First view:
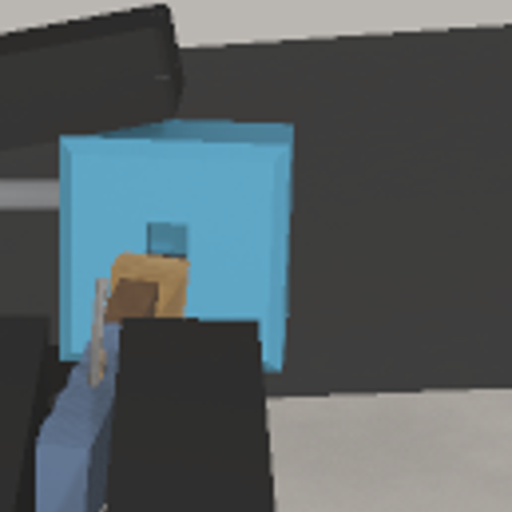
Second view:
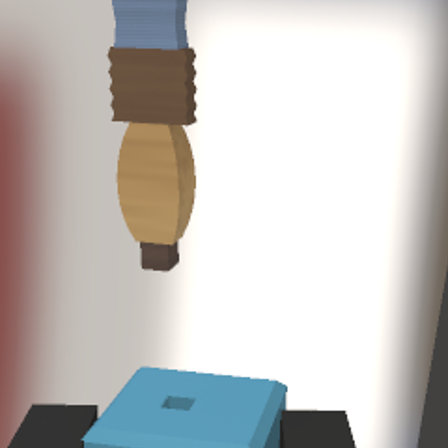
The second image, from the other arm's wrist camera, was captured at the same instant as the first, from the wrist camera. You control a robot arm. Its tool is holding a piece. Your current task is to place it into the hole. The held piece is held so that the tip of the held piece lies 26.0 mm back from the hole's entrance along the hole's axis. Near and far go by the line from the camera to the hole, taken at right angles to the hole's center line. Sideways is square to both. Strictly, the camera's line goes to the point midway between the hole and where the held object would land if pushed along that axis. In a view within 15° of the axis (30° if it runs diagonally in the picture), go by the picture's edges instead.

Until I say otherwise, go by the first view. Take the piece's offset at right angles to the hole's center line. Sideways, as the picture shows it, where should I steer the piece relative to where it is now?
Further left

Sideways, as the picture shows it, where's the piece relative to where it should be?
Too far right

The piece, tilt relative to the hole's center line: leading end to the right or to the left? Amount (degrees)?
right, 1.2°

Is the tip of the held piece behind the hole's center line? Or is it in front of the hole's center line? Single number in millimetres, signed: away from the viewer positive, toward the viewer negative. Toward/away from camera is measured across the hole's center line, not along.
-4.1
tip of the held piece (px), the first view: [164, 274]
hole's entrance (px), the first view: [166, 243]
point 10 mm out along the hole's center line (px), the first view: [158, 264]
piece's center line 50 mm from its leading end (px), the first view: [95, 422]
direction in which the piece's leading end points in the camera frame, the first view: [0.11, -0.31, 0.94]
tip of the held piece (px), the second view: [160, 266]
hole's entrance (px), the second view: [178, 402]
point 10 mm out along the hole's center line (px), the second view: [177, 354]
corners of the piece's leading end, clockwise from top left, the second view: [141, 269], [152, 260], [179, 263], [168, 272]
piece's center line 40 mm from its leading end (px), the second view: [150, 22]
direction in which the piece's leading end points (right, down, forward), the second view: [-0.01, 0.88, 0.48]
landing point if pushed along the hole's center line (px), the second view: [164, 394]
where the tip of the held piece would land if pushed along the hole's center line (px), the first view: [184, 220]

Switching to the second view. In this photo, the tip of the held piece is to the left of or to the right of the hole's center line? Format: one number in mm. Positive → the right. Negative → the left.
-2.6

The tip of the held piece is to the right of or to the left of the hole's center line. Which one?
left
